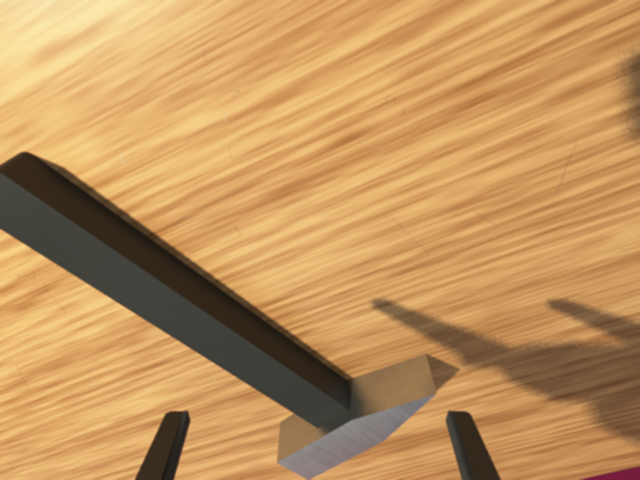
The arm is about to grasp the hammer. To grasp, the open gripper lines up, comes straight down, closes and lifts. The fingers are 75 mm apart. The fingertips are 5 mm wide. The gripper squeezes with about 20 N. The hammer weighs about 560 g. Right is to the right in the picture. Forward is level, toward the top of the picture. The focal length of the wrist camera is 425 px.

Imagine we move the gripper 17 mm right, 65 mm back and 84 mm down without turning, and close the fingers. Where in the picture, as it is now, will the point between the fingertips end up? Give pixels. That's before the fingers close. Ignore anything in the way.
(349, 351)

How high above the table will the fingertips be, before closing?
10 mm

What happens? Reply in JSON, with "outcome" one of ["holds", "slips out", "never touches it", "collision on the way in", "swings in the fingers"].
{"outcome": "collision on the way in"}

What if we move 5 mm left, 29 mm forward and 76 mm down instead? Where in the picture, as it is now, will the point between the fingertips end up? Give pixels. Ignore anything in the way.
(306, 204)

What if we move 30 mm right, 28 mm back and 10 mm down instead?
(404, 440)
